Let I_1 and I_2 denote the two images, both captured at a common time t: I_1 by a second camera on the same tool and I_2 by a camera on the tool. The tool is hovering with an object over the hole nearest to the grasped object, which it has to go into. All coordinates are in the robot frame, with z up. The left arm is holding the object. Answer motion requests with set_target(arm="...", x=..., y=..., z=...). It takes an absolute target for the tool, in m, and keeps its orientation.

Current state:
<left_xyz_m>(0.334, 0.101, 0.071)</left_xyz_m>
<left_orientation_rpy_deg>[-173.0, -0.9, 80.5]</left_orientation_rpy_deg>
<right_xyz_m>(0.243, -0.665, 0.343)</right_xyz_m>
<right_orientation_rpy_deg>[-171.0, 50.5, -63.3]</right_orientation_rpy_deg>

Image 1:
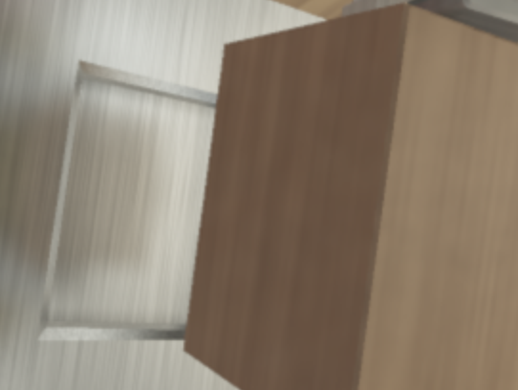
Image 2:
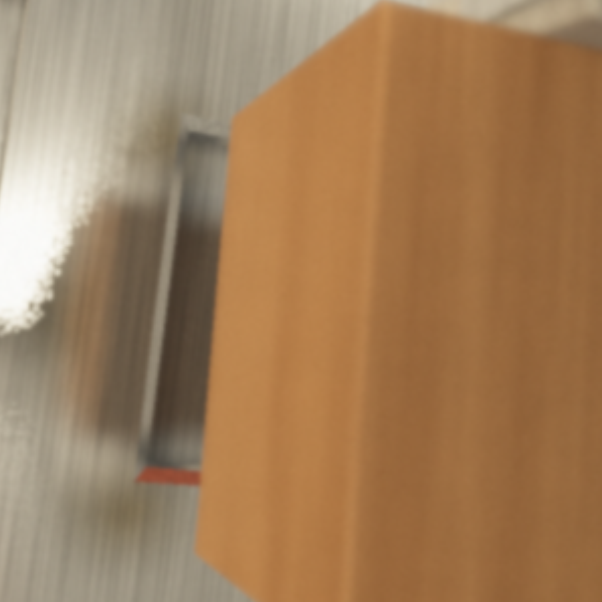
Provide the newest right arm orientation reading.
[-171.0, 50.5, -63.3]
